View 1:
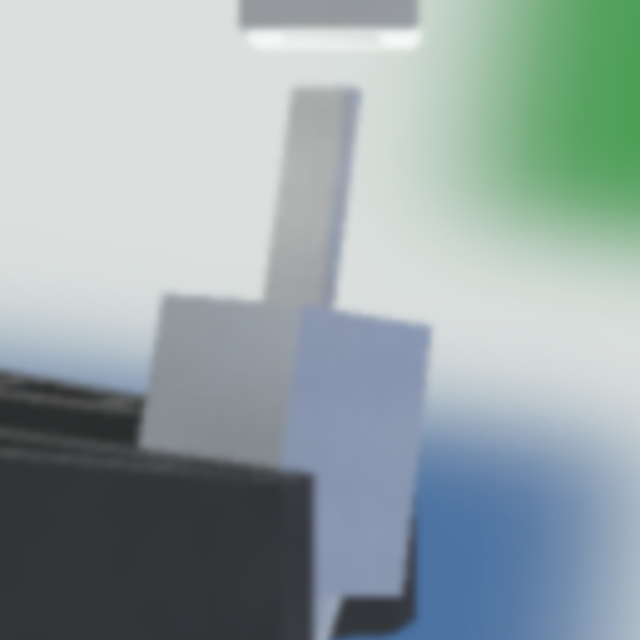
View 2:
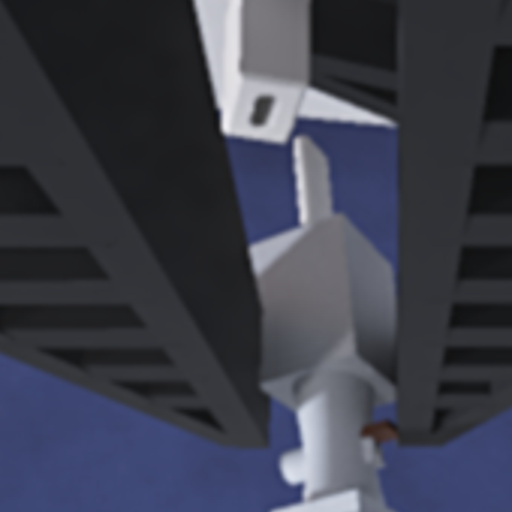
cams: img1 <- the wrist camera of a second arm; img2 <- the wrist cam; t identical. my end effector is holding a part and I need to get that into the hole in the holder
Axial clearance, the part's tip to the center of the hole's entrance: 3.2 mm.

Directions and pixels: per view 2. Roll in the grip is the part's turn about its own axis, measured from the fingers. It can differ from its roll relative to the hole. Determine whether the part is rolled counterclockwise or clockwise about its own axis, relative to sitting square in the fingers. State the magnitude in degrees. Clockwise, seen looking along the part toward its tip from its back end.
25° counterclockwise
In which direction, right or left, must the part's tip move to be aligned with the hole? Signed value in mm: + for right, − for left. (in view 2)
-4.6
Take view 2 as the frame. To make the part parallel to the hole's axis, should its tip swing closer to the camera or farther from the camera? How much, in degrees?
6° closer
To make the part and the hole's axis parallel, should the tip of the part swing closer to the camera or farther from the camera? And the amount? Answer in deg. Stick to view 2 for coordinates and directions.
6° closer
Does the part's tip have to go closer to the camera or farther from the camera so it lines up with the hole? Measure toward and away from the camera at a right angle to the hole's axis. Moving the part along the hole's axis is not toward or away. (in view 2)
closer
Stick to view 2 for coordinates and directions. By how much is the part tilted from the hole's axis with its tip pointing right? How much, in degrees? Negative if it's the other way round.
-5
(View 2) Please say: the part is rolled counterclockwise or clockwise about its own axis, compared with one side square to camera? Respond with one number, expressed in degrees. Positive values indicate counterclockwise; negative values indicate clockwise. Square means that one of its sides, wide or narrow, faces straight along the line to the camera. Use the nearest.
26
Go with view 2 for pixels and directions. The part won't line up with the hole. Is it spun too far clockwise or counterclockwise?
It's spun 41° too far counterclockwise.
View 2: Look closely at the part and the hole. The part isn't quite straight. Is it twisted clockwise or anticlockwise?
anticlockwise
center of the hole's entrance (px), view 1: x=331, y=39
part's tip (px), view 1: x=326, y=88
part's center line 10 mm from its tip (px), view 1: x=302, y=272
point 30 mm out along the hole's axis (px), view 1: x=327, y=581
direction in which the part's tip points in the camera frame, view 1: [0.12, -0.98, 0.19]
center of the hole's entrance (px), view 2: x=263, y=112
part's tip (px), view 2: x=310, y=150
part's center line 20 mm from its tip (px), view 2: x=328, y=334
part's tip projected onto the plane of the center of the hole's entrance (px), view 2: x=311, y=120
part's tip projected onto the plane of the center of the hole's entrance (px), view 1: x=327, y=28
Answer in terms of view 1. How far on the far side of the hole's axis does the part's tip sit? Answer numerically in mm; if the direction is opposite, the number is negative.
-4.7
